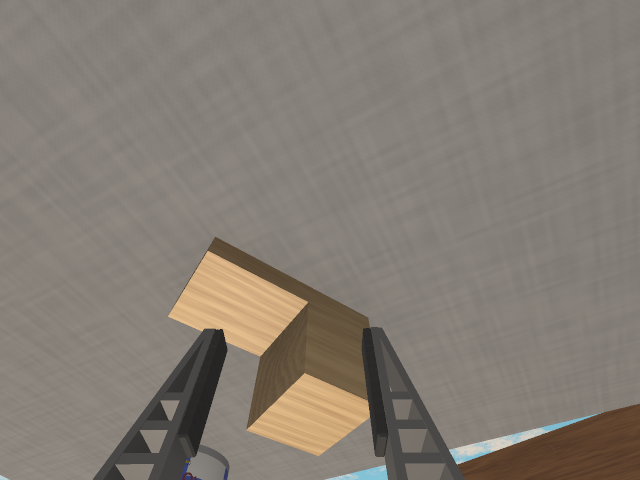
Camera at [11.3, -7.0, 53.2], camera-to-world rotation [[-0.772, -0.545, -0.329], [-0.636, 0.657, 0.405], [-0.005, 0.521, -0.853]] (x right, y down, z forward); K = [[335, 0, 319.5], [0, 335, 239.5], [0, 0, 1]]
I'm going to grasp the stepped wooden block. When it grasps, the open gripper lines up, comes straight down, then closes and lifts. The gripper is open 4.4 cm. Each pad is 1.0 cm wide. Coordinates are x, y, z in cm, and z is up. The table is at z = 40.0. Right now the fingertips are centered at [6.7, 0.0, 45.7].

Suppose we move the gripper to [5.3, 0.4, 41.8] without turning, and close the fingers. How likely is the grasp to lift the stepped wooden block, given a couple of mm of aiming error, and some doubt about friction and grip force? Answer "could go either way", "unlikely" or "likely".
unlikely

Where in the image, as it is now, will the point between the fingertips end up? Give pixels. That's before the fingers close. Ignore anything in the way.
[320, 289]

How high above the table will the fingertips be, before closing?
1.8 cm

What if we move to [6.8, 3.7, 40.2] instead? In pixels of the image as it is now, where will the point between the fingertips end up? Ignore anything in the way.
[255, 294]

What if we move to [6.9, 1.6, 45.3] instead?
[262, 351]

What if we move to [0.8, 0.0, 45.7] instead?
[416, 407]

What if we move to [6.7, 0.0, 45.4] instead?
[294, 332]
